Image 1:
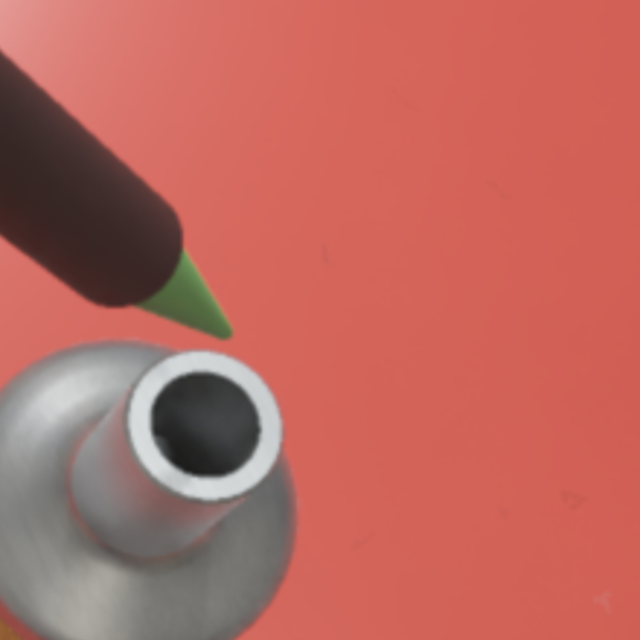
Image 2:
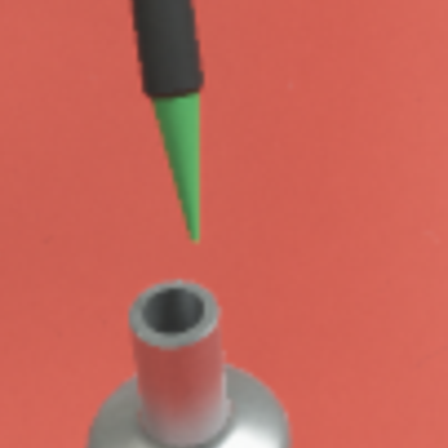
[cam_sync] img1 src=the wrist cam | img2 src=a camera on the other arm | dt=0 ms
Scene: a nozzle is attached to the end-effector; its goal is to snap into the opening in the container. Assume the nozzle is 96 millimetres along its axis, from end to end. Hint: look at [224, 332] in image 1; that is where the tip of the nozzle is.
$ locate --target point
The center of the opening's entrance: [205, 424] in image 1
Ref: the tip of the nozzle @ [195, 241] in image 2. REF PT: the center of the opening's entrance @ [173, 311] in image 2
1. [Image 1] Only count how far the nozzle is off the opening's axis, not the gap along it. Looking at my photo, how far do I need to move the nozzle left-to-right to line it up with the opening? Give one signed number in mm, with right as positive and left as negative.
+1 mm
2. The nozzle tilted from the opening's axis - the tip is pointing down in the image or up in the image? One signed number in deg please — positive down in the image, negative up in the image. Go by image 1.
1
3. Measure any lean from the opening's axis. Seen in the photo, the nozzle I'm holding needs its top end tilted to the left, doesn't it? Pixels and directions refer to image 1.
No
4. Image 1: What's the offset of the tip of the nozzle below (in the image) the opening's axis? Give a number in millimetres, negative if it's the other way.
-4
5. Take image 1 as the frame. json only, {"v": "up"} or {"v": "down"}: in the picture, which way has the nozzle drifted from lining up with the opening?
{"v": "up"}
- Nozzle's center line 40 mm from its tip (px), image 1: [1, 148]
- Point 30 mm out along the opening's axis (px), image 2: [154, 143]
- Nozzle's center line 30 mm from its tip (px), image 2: [164, 19]
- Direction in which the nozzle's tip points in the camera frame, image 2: [0.14, 0.99, 0.03]
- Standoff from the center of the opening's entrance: 11 mm
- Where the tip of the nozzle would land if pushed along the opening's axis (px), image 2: [201, 300]
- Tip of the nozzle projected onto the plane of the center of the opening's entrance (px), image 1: [187, 374]
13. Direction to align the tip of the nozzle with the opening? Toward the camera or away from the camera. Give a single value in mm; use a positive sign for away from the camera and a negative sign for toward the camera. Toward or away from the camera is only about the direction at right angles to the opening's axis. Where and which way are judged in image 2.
-1
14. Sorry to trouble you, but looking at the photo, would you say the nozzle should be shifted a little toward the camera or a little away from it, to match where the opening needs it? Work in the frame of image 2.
toward
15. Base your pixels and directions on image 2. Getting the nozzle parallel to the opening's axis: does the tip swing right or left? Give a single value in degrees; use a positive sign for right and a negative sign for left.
-2
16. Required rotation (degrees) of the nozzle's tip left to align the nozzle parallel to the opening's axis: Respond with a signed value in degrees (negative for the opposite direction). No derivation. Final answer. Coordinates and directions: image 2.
2
